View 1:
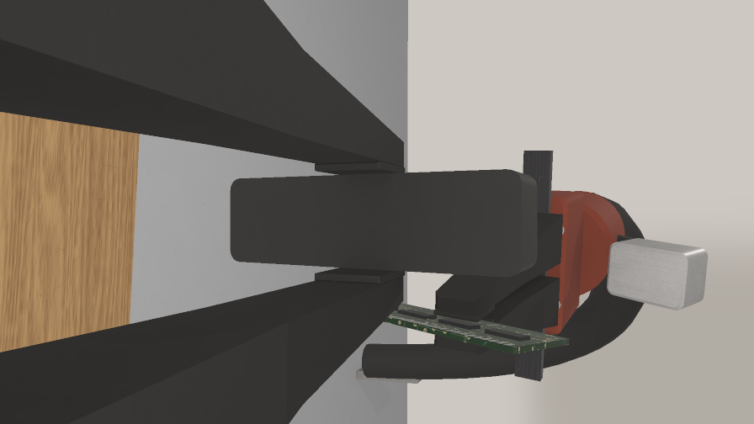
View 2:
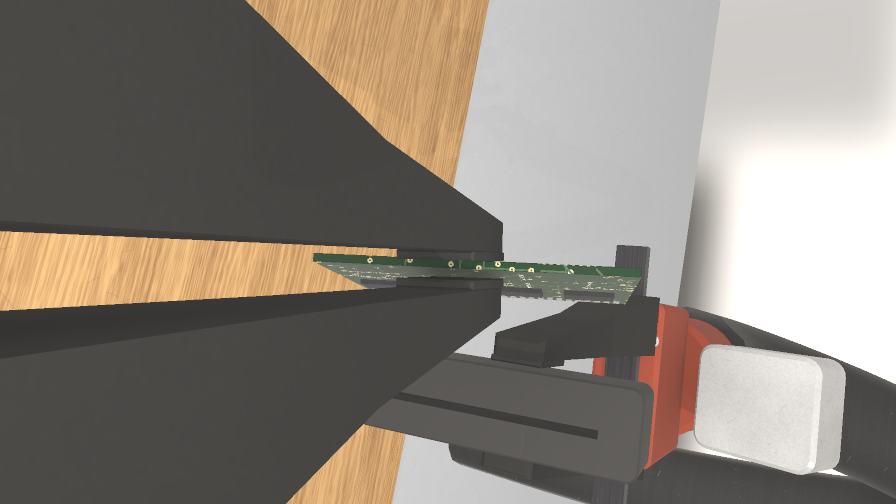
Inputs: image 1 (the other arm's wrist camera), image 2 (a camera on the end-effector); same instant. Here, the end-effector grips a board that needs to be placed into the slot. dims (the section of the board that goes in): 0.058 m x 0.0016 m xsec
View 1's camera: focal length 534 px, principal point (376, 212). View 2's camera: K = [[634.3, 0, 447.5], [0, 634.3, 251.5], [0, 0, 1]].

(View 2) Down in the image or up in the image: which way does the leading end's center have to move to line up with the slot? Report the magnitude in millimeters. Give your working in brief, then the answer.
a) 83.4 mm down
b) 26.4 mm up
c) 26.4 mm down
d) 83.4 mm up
Leading end at (492, 293), slot at (475, 410)
Gap along the axis ≈ 9.3 mm
Pushed straight in, it lands at (505, 295)
Its miss has a component of 112.0 px up in the image
Scale that way ≈ 4.24 px/mm
Offset = 112.0 / 4.24 = 26.4 mm
=> c
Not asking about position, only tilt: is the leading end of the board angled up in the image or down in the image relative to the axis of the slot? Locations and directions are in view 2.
Down
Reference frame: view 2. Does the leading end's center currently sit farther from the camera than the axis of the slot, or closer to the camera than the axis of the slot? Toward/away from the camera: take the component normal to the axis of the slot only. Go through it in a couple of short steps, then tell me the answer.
View 2: leading end at (492, 293), slot at (475, 410)
View 1: leading end at (409, 325), slot at (377, 215)
Let g be the gap along the axis, d the offset away from view 2's camera, and s the offset downward in view 2
s ≈ -26.4 mm
In view 2 it looks -11.4 mm out along the axis: 0.4 g + 0.9 d + 0.2 s = -11.4
In view 1 it looks 7.8 mm out along the axis: 0.46 g - 0.86 d + 0.22 s = 7.8
Solving: g = 9.2 mm, d = -10.9 mm
=> Closer
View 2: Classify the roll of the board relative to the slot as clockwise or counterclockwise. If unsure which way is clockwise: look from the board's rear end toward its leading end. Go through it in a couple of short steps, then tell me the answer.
Across its leading end, its midline runs from (373, 286) to (620, 300)
Matched to the slot, that would run from (374, 278) to (620, 309)
So it's rolled about 4° counterclockwise
=> Counterclockwise
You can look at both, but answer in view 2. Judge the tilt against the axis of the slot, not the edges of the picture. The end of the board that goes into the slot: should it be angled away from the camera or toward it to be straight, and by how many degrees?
Toward the camera, 14°
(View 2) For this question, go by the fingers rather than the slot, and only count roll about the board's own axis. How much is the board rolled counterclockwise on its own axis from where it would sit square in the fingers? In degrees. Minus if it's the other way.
-1
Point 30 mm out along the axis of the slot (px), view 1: (423, 215)
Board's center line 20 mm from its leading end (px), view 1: (450, 322)
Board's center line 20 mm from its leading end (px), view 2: (479, 278)
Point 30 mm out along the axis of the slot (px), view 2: (417, 428)
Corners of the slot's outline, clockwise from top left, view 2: (373, 386), (595, 430), (594, 439), (372, 394)
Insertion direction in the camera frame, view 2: [0.42, 0.11, 0.90]
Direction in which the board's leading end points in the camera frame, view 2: [0.19, 0.21, 0.96]
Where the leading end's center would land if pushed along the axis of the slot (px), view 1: (393, 332)
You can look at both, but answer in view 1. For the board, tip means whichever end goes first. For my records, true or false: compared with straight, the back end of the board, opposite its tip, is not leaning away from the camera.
True
